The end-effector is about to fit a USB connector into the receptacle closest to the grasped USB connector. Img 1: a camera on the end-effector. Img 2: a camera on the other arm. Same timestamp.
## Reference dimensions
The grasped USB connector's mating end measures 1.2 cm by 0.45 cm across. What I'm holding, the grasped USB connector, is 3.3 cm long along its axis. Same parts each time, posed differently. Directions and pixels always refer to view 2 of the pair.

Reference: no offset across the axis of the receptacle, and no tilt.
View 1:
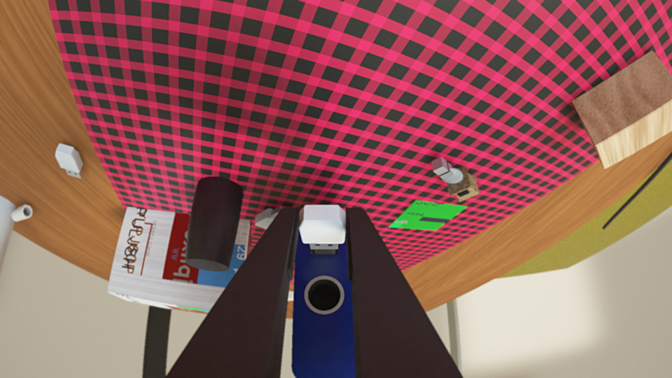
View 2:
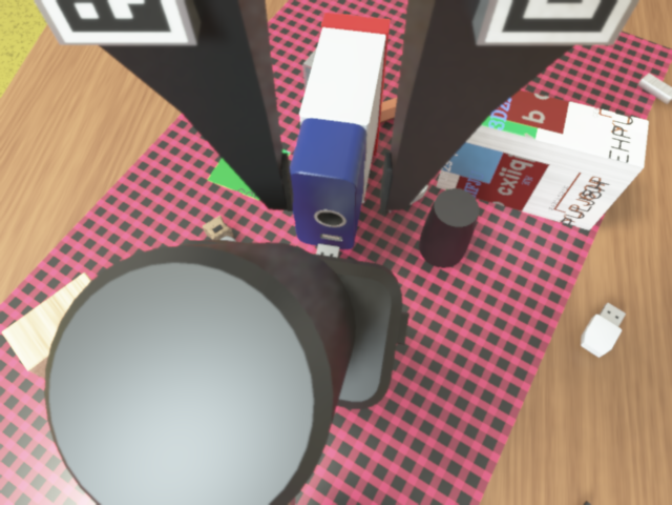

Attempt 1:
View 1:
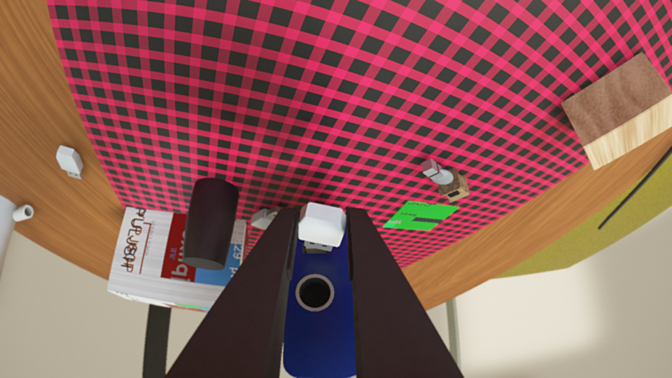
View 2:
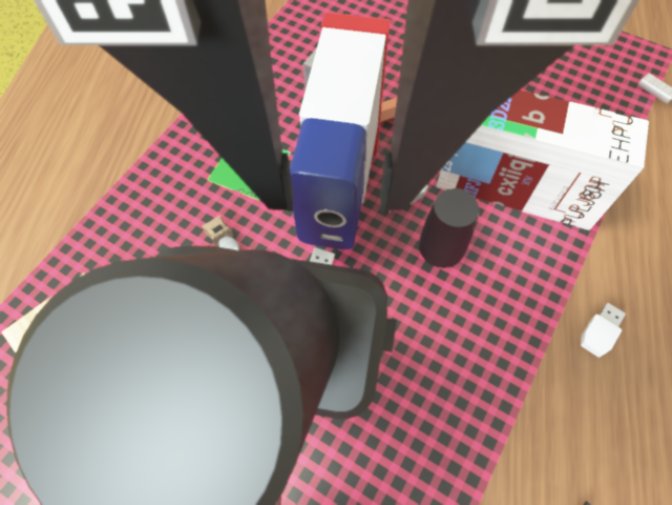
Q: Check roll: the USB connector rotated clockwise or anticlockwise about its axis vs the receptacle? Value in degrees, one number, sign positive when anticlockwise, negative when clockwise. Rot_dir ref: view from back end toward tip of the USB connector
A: -10
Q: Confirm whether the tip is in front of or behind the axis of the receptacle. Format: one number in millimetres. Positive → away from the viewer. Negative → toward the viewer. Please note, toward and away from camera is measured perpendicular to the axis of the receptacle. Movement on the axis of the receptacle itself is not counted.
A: -1.4
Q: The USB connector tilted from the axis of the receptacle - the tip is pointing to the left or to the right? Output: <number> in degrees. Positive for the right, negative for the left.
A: 6
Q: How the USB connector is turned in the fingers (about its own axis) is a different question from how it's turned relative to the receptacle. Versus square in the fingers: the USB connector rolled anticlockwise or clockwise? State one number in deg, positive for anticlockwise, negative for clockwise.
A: -10
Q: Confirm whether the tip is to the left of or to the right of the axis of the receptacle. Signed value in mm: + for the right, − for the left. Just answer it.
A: -2.0
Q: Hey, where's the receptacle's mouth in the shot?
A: [330, 237]
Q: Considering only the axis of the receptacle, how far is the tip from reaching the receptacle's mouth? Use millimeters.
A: 10.6 mm

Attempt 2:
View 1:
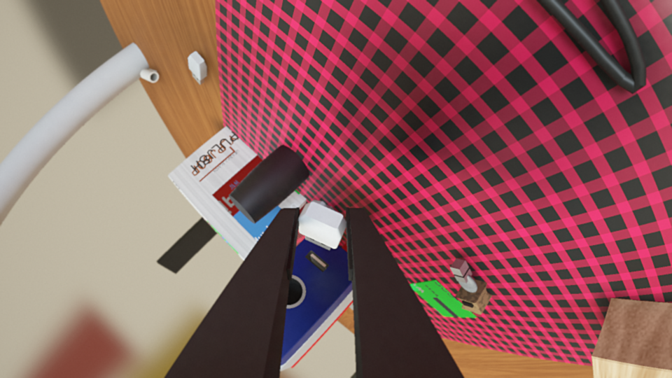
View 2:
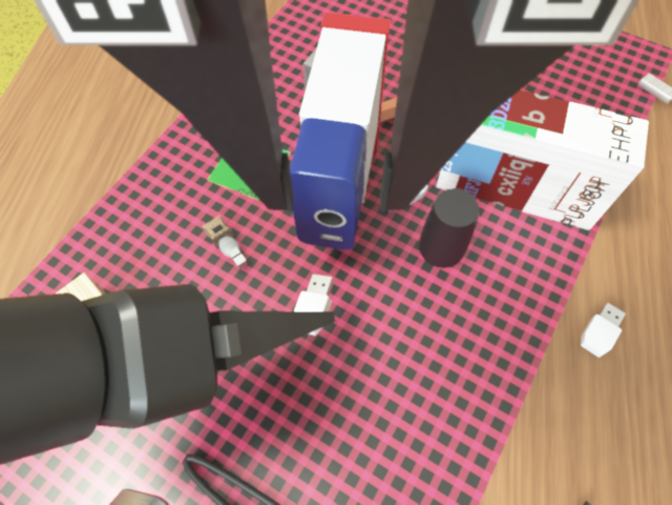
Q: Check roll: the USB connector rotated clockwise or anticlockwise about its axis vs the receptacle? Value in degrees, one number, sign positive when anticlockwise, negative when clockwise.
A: 17
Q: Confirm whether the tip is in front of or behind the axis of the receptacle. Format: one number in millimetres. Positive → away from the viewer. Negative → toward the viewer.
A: 3.4
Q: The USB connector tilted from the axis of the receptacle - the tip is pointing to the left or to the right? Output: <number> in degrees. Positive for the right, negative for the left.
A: 7
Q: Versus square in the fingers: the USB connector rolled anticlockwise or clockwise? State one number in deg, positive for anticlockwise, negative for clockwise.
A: -24
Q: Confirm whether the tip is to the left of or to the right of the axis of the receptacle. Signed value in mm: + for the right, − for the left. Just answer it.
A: 0.5
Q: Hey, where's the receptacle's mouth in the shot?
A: [330, 237]
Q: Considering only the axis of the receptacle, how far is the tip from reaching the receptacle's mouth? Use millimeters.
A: 23.7 mm

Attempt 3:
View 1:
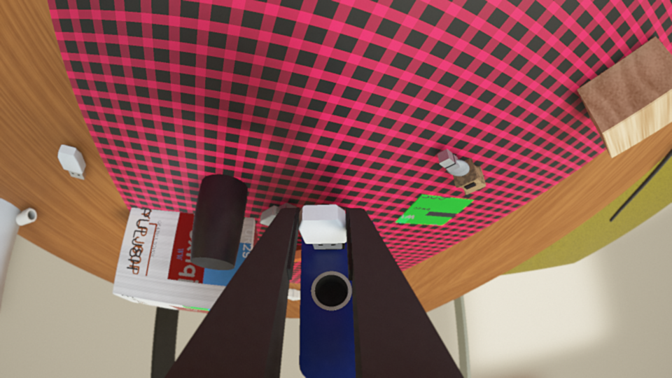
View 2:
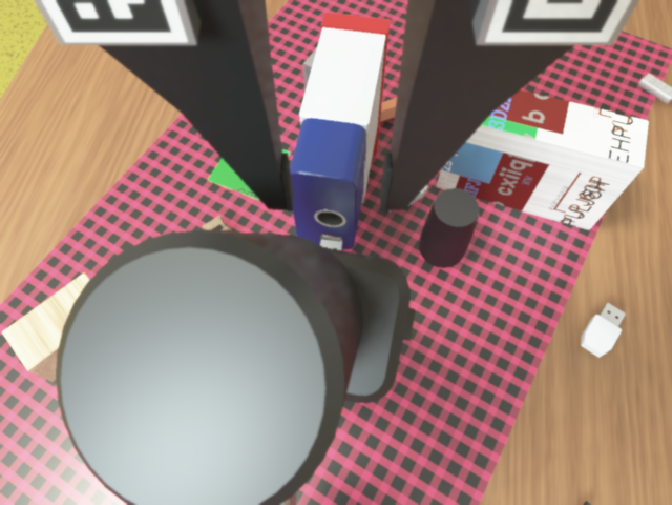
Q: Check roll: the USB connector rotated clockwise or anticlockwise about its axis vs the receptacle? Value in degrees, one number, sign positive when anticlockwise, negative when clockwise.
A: -1
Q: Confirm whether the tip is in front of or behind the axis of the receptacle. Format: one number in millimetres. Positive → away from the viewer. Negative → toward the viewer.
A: -1.3
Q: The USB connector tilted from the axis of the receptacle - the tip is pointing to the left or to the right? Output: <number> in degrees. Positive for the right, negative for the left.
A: -2
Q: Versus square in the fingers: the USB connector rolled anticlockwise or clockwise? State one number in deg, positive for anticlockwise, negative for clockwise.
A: 0
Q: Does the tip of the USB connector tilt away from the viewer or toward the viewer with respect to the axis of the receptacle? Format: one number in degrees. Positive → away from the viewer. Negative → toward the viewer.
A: 0
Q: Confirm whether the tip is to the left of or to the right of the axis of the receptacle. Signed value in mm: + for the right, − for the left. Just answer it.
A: 1.0
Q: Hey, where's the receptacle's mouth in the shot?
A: [330, 237]
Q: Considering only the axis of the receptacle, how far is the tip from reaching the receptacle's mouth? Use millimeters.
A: 3.4 mm

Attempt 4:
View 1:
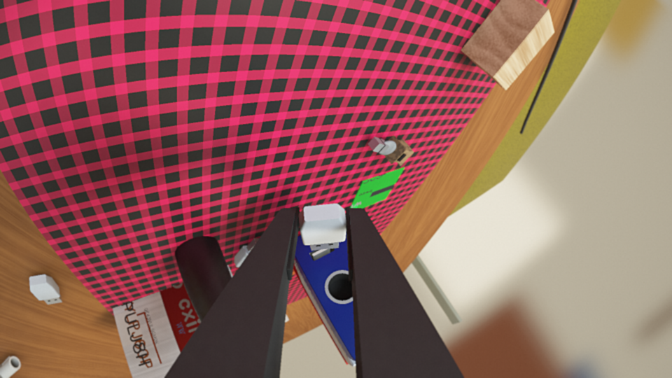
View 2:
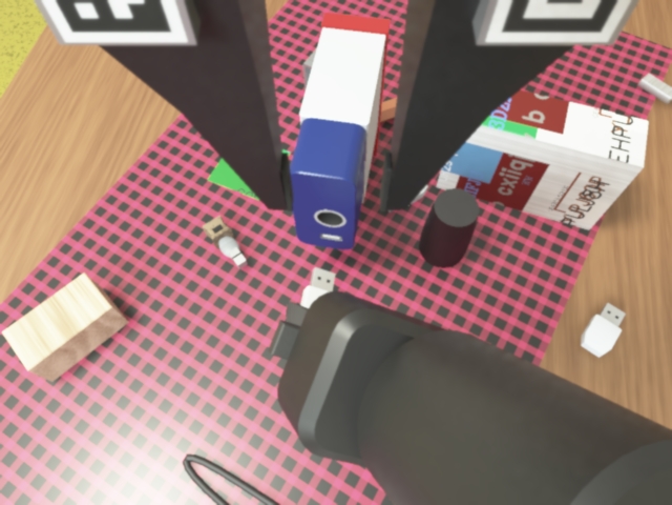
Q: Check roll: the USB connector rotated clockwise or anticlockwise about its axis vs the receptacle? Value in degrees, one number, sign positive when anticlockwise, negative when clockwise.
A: -23
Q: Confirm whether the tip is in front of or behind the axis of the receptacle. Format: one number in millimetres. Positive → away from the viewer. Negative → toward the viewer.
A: -5.1
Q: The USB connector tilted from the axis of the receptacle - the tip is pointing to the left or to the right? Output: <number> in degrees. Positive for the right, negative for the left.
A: -1
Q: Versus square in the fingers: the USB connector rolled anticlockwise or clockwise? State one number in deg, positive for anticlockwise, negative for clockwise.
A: 6
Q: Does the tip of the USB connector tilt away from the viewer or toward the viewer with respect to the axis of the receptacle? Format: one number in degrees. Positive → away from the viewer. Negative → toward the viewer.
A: 1
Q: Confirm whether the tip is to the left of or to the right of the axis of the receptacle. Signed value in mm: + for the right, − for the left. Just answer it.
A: 0.2
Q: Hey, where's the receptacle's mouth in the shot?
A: [330, 237]
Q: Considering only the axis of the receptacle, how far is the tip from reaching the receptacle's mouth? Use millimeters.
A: 24.0 mm
